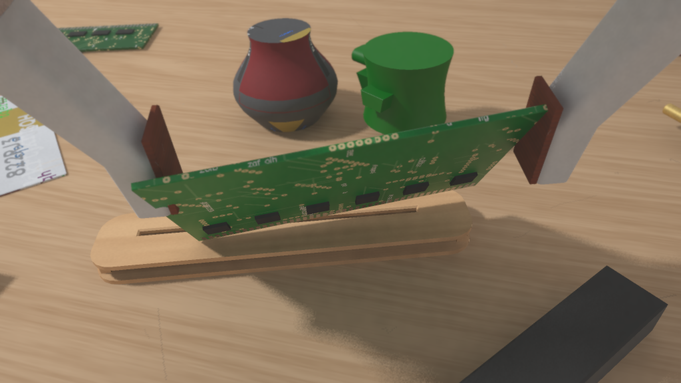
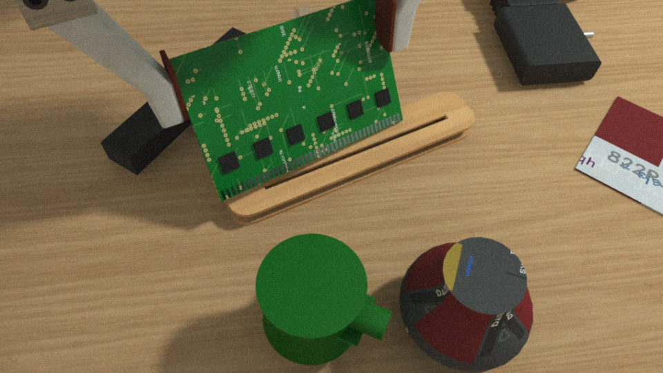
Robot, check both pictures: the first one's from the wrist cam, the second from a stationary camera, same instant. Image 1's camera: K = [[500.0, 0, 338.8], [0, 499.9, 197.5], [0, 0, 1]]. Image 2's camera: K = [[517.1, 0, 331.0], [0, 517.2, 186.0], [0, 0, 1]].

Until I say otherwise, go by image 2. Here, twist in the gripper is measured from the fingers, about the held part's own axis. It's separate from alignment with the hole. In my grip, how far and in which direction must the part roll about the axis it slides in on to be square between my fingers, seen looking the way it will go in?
7° clockwise
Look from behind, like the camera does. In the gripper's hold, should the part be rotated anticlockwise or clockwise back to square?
It should be rotated clockwise by 7 degrees.
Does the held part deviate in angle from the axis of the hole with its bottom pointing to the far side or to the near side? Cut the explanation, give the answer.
near side
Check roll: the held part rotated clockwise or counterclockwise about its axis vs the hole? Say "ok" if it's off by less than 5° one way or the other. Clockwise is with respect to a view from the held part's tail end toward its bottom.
counterclockwise
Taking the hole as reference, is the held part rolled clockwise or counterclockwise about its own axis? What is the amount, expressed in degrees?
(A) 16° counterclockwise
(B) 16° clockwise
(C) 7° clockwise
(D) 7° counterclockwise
D
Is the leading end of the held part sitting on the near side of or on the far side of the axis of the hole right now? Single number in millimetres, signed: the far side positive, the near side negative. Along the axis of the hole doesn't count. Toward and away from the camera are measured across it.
-8.3
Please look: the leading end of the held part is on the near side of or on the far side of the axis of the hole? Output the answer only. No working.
near side
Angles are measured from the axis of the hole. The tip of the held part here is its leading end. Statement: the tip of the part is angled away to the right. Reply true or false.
true
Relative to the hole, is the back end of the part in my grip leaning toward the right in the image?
No
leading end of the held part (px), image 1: (339, 210)
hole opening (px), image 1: (279, 220)
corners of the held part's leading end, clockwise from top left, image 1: (205, 234), (467, 182), (468, 187), (206, 239)
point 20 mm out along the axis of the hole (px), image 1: (271, 168)
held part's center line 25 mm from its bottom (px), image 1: (342, 186)
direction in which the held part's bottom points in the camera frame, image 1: [-0.02, 0.27, 0.96]
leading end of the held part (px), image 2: (318, 157)
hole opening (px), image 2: (360, 149)
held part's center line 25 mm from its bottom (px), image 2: (302, 98)
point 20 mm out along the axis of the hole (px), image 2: (364, 117)
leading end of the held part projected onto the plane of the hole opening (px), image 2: (318, 162)
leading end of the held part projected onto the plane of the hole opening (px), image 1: (340, 218)
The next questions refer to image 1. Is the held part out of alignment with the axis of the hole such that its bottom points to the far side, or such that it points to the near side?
far side
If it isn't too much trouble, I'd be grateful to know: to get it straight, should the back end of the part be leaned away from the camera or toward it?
Away
